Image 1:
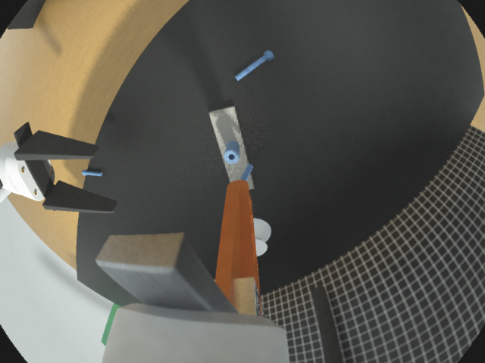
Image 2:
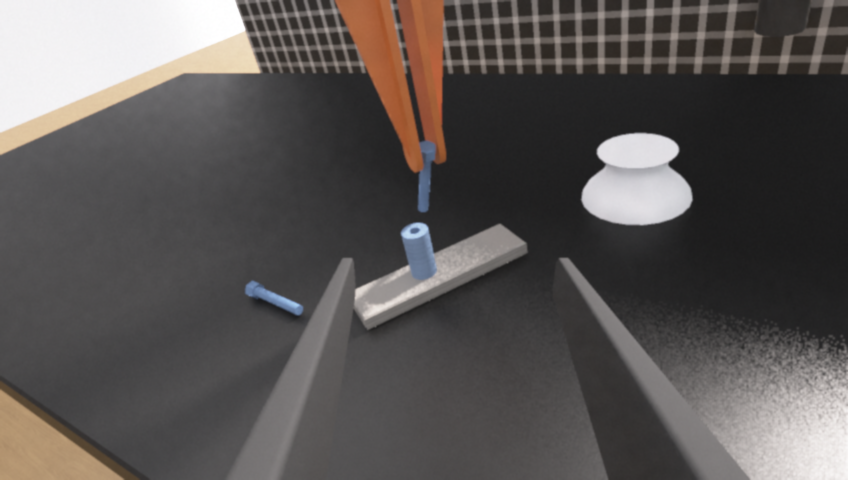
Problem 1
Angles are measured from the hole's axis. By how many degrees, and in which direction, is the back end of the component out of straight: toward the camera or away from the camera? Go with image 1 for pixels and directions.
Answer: 9°, away from the camera

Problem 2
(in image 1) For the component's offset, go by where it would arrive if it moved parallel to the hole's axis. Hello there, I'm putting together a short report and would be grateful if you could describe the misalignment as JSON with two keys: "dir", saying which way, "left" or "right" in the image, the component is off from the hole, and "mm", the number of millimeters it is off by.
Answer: {"dir": "right", "mm": 18.3}

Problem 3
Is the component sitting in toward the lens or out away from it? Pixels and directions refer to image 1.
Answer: out

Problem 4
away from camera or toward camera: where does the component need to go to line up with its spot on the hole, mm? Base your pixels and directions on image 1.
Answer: toward camera, 9.6 mm

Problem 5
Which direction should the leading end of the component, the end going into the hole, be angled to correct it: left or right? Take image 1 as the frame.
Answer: left

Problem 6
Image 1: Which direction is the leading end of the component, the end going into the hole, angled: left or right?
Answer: right
